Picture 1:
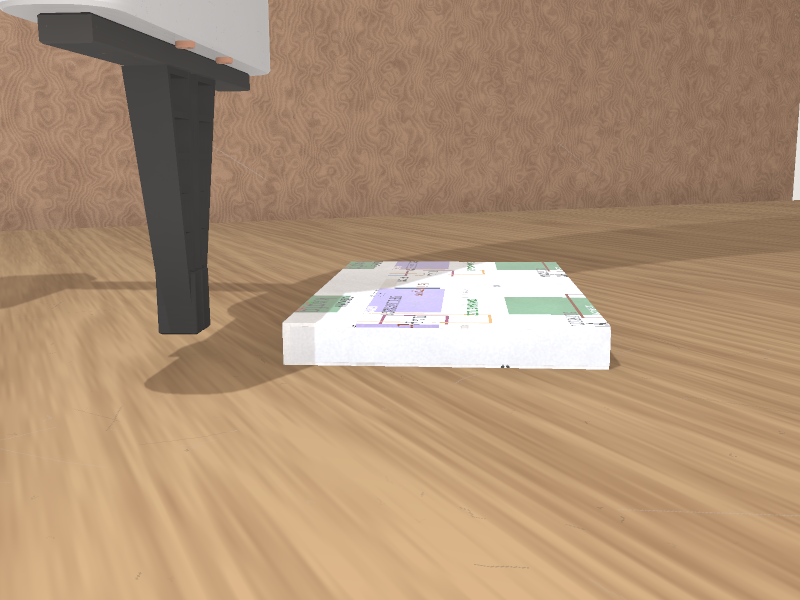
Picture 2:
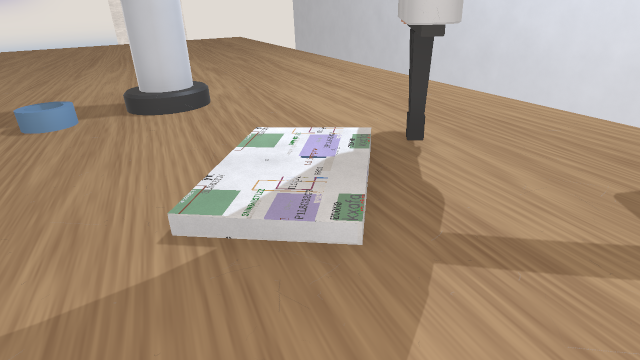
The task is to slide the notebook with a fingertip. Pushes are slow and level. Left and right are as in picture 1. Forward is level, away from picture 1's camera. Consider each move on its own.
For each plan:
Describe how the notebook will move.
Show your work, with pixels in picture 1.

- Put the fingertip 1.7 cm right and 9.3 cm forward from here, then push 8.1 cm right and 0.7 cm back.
Center of mass: (449, 302)
Path: (288, 283) to (492, 284)
Looking along the push, its line passes 3.6 cm left of the center of mass.
Pushing on the left turns it clockwise.
Answer: It slides, and turns clockwise by about 35° (seen from above).

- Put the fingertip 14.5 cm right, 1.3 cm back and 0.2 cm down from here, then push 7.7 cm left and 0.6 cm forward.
Center of mass: (449, 302)
Path: (701, 343) to (420, 340)
Looking along the push, its line passes 6.1 cm left of the center of mass.
Pushing on the left turns it clockwise.
Answer: It slides, and turns clockwise by about 30° (seen from above).

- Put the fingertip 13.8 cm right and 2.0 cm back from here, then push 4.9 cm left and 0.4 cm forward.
Center of mass: (449, 302)
Path: (683, 343) to (497, 341)
Looking along the push, its line passes 6.7 cm left of the center of mass.
Pushing on the left turns it clockwise.
Answer: It slides, and turns clockwise by about 20° (seen from above).

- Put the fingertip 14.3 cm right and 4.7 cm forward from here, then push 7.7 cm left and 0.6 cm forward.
Center of mass: (449, 302)
Path: (634, 299) to (411, 297)
Looking along the push, its line passes 0.1 cm left of the center of mass.
That leaves almost no lever to turn it.
Answer: It slides along with almost no turn.

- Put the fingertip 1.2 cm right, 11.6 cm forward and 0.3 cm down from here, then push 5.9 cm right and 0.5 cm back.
Center of mass: (449, 302)
Path: (283, 281) to (420, 282)
Looking along the push, its line passes 5.8 cm left of the center of mass.
Pushing on the left turns it clockwise.
Answer: It slides, and turns clockwise by about 20° (seen from above).

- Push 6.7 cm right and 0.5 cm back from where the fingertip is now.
Center of mass: (449, 302)
Path: (185, 330) to (416, 332)
Looking along the push, its line passes 5.9 cm right of the center of mass.
Pushing on the right turns it counterclockwise.
Answer: It slides, and turns counterclockwise by about 20° (seen from above).

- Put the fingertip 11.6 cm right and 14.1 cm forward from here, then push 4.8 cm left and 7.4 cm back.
Center of mass: (449, 302)
Path: (517, 264) to (416, 291)
Looking along the push, its line passes 1.7 cm right of the center of mass.
Pushing on the right turns it counterclockwise.
Answer: It slides, and turns counterclockwise by about 10° (seen from above).

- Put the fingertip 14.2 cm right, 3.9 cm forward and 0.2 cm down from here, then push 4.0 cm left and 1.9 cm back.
Center of mass: (449, 302)
Path: (635, 310) to (526, 322)
Looking along the push, its line passes 3.9 cm left of the center of mass.
Pushing on the left turns it clockwise.
Answer: It slides, and turns clockwise by about 15° (seen from above).
